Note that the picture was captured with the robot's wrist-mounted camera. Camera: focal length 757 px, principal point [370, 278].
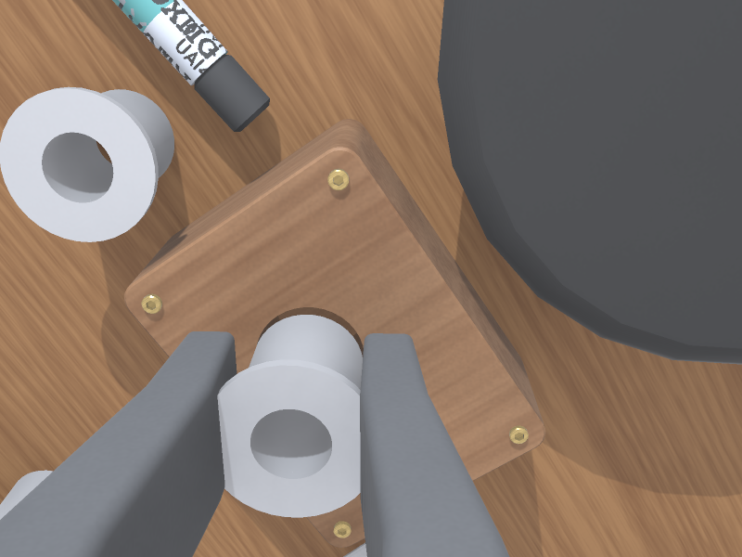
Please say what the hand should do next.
It's lined up and straight, so guide it straight in.
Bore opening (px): [310, 357]
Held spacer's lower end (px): [308, 364]
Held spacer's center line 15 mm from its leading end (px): [300, 403]
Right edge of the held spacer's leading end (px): [362, 375]
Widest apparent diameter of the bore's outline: 109 px
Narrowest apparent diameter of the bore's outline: 96 px
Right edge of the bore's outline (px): [363, 368]
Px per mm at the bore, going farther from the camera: 4.3
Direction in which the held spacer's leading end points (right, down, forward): [0.03, -0.37, 0.93]
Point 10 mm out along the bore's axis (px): [305, 381]
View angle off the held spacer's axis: 29 degrees
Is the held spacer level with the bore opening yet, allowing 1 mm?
No
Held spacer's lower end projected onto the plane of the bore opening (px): [310, 357]
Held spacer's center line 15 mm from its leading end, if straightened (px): [300, 403]
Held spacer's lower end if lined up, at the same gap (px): [308, 364]
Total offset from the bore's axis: 0.1 mm
